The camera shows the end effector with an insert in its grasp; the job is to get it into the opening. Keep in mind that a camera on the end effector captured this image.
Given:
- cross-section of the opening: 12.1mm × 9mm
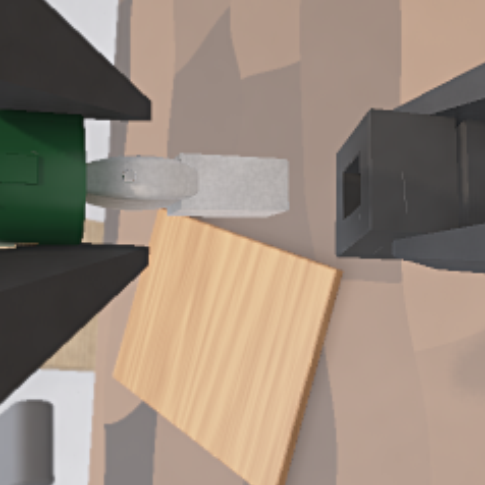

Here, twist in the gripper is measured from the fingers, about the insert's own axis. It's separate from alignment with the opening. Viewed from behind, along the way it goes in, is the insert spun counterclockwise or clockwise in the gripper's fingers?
counterclockwise
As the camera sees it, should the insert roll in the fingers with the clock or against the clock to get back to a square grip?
with the clock
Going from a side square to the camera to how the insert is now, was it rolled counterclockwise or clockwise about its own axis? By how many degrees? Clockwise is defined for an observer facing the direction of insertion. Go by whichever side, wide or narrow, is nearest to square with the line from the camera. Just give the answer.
Counterclockwise, 8°
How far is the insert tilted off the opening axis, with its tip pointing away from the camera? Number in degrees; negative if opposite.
10
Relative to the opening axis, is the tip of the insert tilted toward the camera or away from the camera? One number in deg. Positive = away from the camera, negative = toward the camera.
10
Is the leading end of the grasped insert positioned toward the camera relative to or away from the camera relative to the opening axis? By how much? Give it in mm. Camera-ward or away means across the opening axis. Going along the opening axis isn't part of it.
Away, 2 mm
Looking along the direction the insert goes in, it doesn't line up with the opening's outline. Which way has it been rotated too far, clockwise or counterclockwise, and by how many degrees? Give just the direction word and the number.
clockwise 8
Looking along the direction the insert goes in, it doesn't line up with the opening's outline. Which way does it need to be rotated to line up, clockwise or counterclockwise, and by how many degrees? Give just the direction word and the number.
counterclockwise 8
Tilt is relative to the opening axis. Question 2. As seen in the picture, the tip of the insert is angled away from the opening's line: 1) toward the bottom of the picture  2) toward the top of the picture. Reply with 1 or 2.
2
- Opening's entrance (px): (350, 187)
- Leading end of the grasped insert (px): (277, 189)
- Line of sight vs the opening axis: 76°
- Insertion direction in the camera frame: [0.94, 0.06, 0.33]
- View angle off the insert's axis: 72°
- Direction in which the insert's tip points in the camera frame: [0.87, 0.01, 0.48]
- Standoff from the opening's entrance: 12 mm
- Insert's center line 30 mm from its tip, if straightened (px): (86, 175)
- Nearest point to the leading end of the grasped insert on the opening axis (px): (279, 181)
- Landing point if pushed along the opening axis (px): (348, 194)
